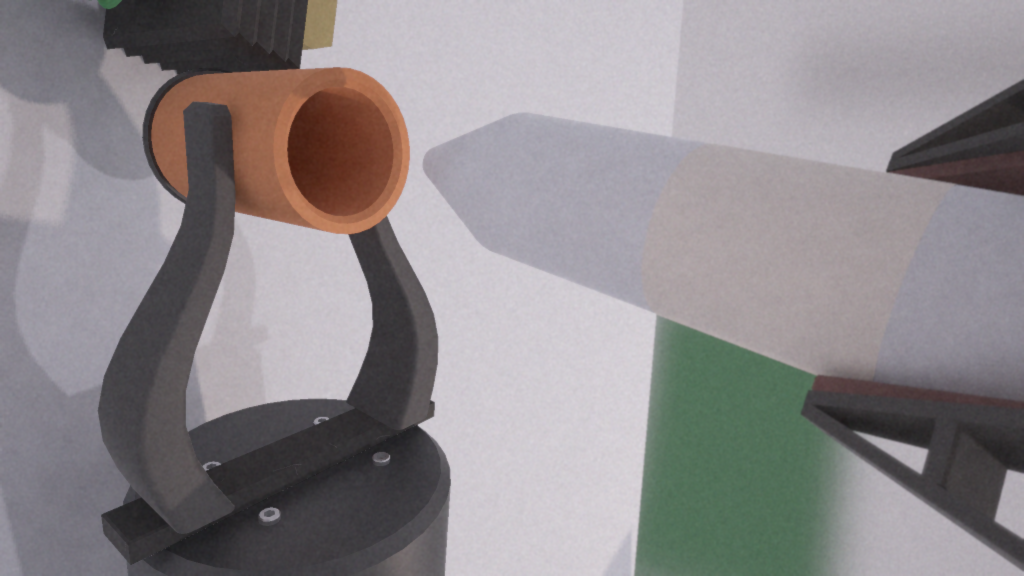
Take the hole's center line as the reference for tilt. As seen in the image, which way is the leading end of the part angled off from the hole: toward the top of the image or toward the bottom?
top

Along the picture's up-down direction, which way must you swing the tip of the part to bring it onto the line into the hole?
Downward

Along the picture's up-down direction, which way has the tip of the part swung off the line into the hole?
Upward

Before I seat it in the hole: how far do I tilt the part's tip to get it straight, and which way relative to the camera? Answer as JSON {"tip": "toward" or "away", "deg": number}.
{"tip": "toward", "deg": 4}

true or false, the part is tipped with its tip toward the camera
false

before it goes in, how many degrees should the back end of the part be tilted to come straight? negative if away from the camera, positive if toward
-4°

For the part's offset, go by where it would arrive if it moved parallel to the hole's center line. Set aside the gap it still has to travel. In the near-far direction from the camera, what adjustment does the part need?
Move it nearer the camera.
